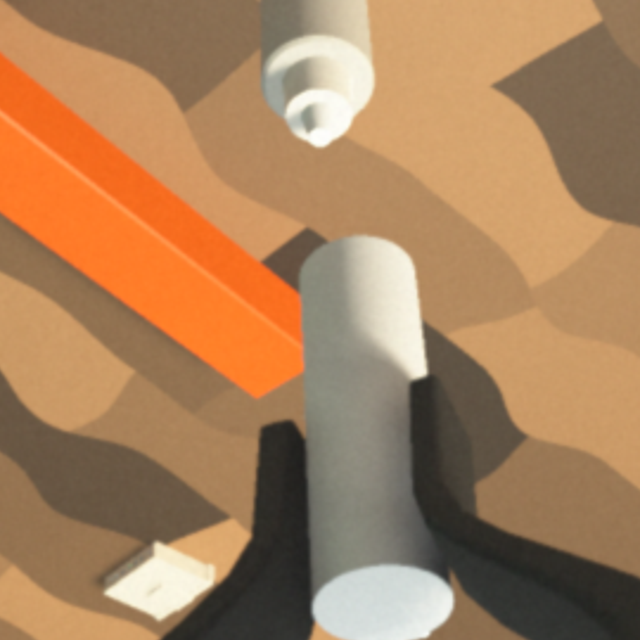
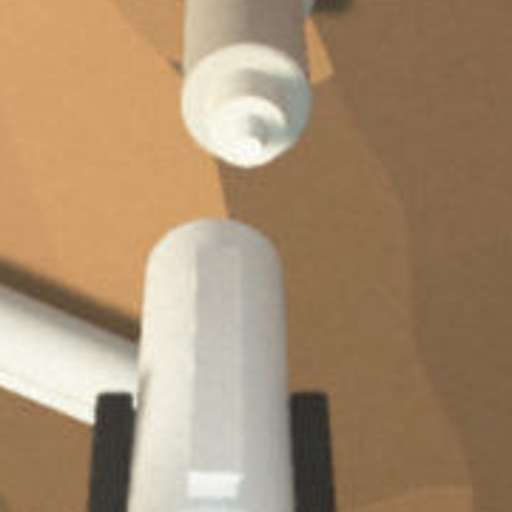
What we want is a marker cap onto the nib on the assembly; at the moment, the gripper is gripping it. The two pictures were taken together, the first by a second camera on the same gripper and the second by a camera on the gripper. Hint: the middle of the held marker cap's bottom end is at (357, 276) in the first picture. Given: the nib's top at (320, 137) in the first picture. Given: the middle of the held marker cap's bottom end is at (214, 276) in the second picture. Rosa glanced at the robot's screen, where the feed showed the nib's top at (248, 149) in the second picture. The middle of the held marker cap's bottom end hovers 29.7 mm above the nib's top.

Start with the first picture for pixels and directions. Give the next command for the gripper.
Move the marker cap 4 mm left and 2 mm farther from the camera. Then guide it straight on.
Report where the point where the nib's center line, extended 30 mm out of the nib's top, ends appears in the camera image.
(327, 288)
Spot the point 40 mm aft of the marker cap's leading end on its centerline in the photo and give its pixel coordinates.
(377, 538)
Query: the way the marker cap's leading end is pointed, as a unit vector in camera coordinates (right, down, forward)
[-0.06, -0.72, 0.70]
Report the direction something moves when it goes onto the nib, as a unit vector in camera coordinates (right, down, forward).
[-0.05, -0.72, 0.69]
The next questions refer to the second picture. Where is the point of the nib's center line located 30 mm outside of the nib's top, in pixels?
(253, 277)
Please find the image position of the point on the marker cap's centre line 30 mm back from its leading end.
(212, 444)
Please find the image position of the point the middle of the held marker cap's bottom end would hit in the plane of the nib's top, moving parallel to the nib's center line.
(215, 150)
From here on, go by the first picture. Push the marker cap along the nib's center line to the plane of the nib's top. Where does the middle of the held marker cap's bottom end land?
(346, 127)
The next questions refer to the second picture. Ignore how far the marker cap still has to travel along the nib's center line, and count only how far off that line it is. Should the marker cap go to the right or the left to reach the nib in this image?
The right
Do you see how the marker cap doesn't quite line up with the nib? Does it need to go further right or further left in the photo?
It needs to go further right.
